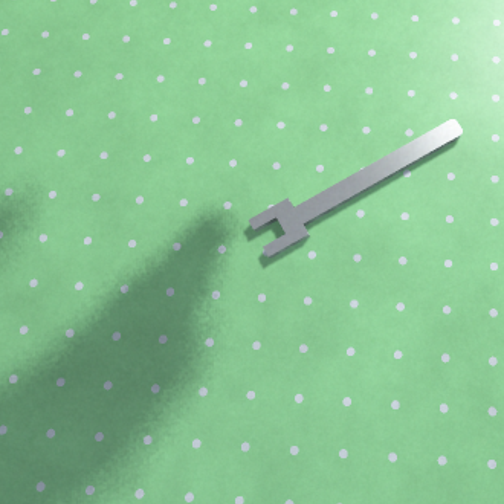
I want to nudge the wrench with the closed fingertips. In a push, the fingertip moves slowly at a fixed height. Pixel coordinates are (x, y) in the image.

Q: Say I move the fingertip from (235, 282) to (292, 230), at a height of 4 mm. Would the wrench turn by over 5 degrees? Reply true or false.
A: false
